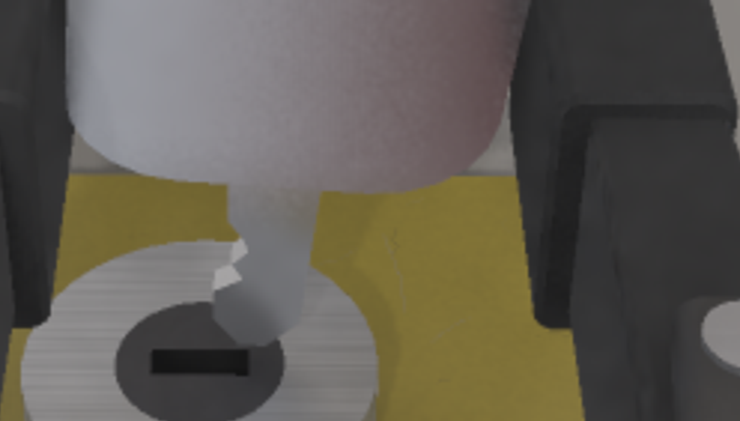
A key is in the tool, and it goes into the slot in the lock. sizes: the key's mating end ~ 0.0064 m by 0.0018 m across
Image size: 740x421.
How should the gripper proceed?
Swing the key's back end 5° to the left and 8° away from the viewer, pivoting on its tip. Move the key 4 mm to the left and 1 mm toward the viewer. Then push it straight in.
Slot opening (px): (199, 362)
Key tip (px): (251, 335)
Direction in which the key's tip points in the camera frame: [-0.10, 0.70, 0.70]
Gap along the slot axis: 2 mm
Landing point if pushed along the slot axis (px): (252, 351)
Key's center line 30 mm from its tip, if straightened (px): (247, 5)
